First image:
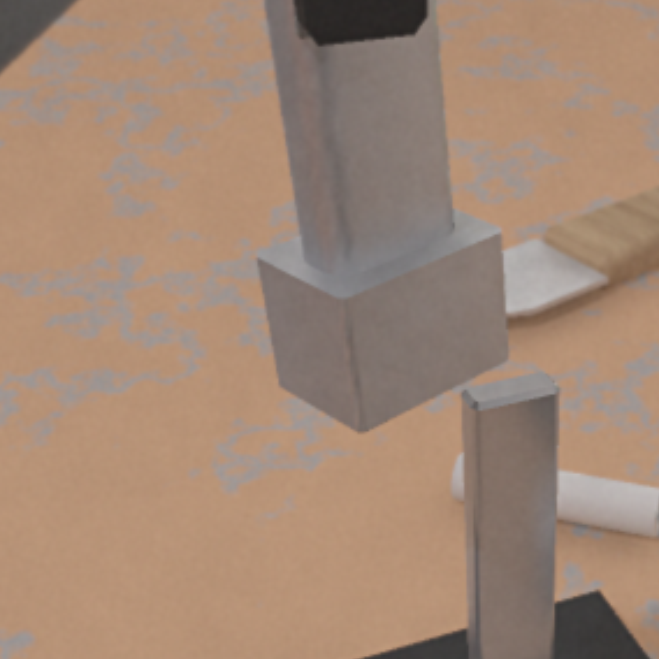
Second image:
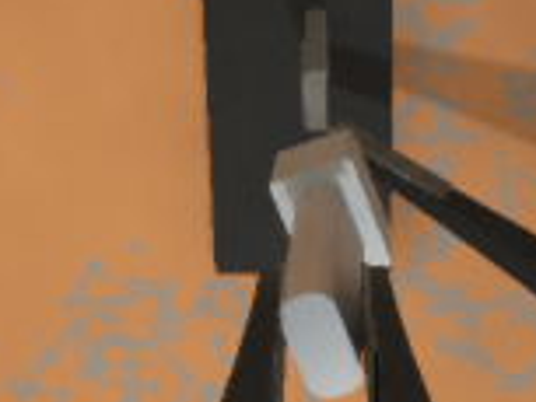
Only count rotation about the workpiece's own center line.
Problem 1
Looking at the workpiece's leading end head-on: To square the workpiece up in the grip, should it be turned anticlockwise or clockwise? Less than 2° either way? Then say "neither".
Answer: Anticlockwise
